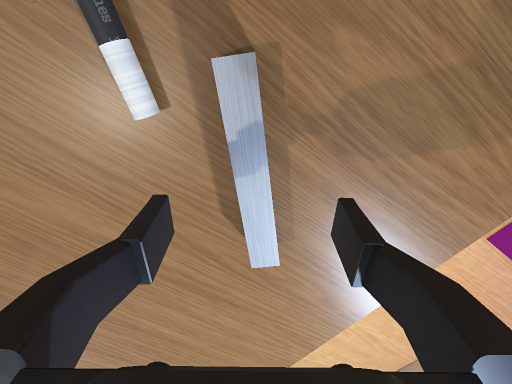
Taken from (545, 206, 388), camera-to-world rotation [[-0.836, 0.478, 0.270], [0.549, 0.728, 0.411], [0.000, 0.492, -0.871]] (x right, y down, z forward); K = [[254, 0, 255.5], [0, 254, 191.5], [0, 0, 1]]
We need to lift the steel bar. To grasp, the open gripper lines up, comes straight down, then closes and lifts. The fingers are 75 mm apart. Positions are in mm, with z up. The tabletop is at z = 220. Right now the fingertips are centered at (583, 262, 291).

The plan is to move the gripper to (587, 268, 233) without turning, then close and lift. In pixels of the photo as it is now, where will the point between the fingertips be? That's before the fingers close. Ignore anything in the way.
(254, 175)

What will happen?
It's held firmly, and lifts cleanly.

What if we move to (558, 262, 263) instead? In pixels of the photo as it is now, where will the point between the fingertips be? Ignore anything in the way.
(293, 164)

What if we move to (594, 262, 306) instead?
(230, 247)

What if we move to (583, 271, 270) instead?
(262, 206)

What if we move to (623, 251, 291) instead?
(173, 237)

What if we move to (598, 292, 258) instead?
(259, 229)

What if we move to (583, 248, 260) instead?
(240, 166)

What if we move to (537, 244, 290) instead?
(326, 128)
